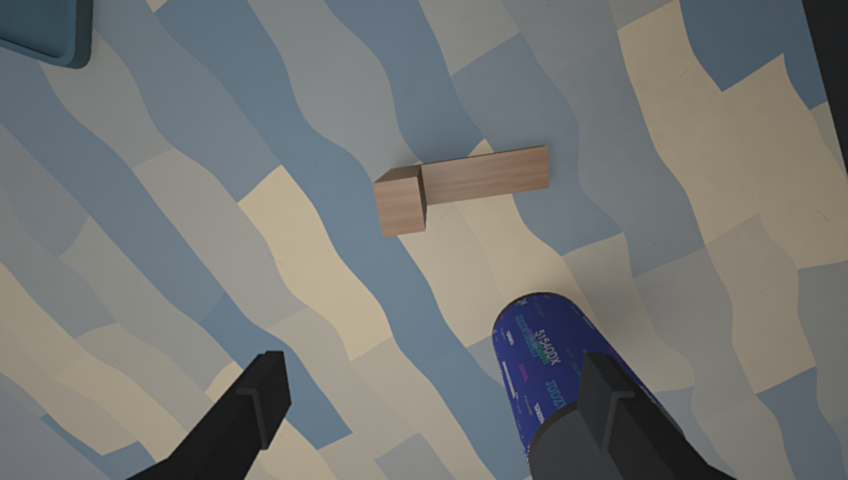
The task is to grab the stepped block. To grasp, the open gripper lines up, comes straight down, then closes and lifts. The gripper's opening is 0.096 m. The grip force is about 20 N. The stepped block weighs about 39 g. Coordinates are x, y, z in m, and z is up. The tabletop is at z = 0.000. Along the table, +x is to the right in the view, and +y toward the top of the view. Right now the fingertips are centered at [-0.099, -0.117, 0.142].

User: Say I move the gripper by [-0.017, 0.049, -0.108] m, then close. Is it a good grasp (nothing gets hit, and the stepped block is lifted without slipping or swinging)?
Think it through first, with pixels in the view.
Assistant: Open fingertips: [323, 184] and [485, 183]
Their height above the table: 0.034 m
Way in: clear.
The fingers overlap it by 0.039 m from their tips.
Width at the pads: 0.023 m
Once gripped, the pads press on it head-on.
Weight: about 39 g
Center of mass: [434, 187], 0.019 m horizontally from the middle of where it's gripped
The pads can hold that.
Answer: Yes

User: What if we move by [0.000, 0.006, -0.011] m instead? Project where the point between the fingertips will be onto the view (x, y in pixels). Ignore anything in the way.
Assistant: [432, 344]

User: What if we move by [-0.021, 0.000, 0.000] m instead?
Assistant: [368, 377]
